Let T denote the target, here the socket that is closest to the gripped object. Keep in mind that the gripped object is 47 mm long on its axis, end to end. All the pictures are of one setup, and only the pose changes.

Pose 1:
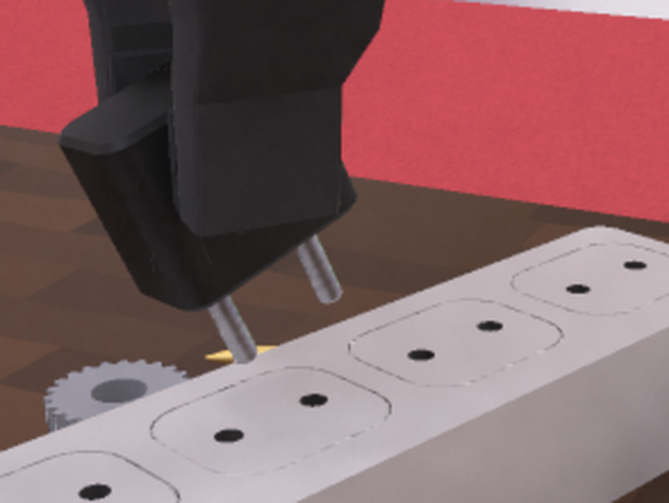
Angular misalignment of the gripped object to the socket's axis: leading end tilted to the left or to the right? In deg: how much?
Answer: right, 20°
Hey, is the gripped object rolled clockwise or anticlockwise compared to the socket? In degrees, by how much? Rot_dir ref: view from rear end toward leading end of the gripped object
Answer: clockwise, 7°
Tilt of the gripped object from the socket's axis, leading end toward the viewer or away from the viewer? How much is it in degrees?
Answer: away, 4°
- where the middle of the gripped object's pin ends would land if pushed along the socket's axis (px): (295, 405)
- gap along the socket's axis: 15.0 mm

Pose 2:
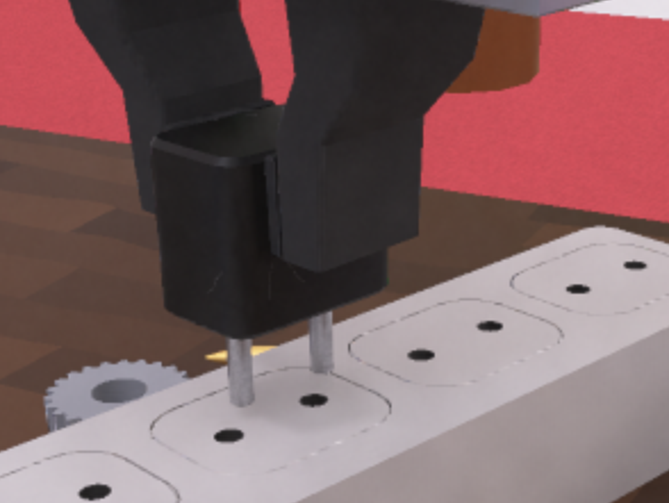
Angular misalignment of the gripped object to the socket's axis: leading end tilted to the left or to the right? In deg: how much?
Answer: left, 1°
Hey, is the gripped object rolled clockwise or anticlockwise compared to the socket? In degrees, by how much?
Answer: anticlockwise, 2°
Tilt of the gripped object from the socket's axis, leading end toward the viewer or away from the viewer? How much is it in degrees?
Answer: toward, 1°
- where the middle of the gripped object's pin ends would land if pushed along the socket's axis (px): (283, 397)
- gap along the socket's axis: 2.1 mm

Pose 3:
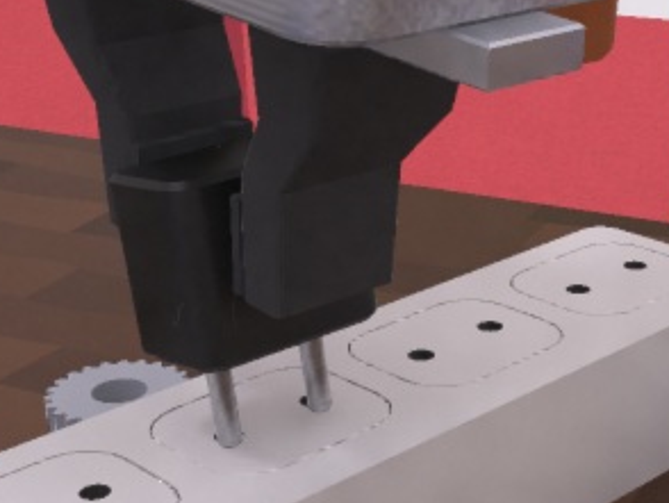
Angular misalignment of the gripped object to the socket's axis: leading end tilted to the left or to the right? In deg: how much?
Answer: right, 5°
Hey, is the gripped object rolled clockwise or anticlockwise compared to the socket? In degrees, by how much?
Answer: clockwise, 3°
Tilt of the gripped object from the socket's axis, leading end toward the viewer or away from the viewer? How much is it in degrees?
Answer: toward, 7°
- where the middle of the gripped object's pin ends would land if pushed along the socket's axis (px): (277, 430)
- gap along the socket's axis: 0.8 mm
